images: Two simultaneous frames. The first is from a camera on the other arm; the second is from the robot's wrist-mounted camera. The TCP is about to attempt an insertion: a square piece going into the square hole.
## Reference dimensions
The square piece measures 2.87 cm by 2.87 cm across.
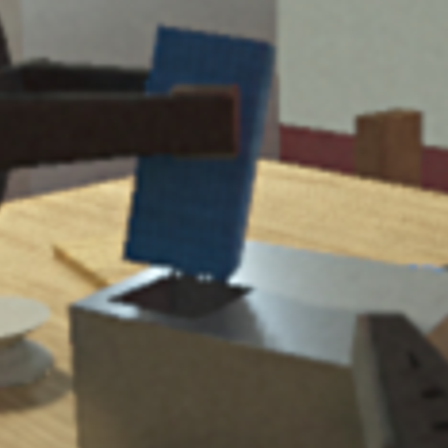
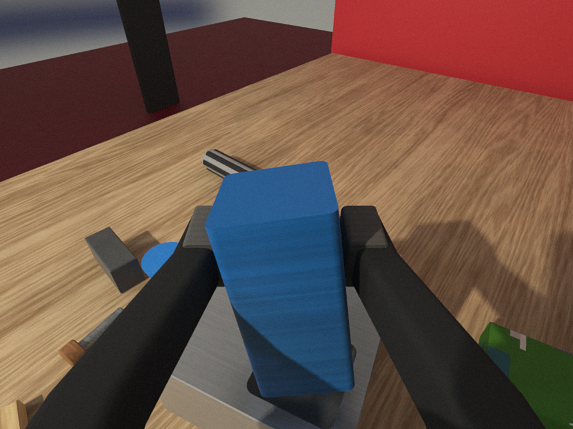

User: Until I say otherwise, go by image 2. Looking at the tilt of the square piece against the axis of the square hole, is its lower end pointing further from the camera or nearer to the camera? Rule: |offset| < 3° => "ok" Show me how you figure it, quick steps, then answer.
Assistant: Lower end at [305, 352]
50 mm back along its center line: [280, 227]
If it were straight, that would be at [313, 245]
The difference has a component of 19.6 px further from the camera
At about 2.78 px/mm, that's 19.6 / 2.78 = 7.1 mm
Its rear end leans asin(7.1 / 50) = 8° that way, so its lower end points nearer to the camera
Final answer: nearer
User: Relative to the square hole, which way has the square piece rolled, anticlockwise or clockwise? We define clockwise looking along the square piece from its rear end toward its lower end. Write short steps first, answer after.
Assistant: Across its lower end, its midline runs from [262, 356] to [348, 348]
Matched to the square hole, that would run from [267, 341] to [347, 365]
So it's rolled about 25° anticlockwise
Final answer: anticlockwise
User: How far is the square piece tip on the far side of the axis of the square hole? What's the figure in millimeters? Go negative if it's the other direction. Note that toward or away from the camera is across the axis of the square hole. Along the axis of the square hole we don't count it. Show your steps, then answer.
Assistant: Image 2: lower end at [305, 352], square hole at [303, 367]
Image 1: lower end at [183, 263], square hole at [182, 294]
Let g be the gap along the axis, d the offset away from image 2's camera, and s the offset to the right in image 2
s ≈ 0.2 mm
In image 2 it looks 4.4 mm out along the axis: 0.44 g + 0.9 d = 4.4
In image 1 it looks 8.1 mm out along the axis: 0.95 g - 0.1 d - 0.3 s = 8.1
Solving: g = 8.7 mm, d = 0.7 mm
Final answer: 0.7
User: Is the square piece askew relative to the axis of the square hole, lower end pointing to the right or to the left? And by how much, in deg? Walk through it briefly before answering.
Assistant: Lower end at [305, 352]
50 mm back along its center line: [280, 227]
If it were straight, that would be at [313, 245]
The difference has a component of 35.3 px to the left
At about 4.03 px/mm, that's 35.3 / 4.03 = 8.8 mm
Its rear end leans asin(8.8 / 50) = 10° that way, so its lower end points to the right
Final answer: 10° right
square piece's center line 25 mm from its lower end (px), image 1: [198, 171]
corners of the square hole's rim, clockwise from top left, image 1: [101, 300], [169, 271], [260, 287], [196, 321]
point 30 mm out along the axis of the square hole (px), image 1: [178, 185]
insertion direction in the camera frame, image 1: [0.03, 0.97, 0.24]
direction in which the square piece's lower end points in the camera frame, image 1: [-0.16, 0.98, 0.11]
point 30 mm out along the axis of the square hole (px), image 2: [307, 317]
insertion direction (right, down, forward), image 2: [0.00, 0.77, 0.64]
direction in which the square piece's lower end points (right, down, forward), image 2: [0.16, 0.85, 0.50]
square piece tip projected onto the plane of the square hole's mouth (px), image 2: [304, 365]
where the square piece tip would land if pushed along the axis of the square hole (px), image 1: [184, 294]
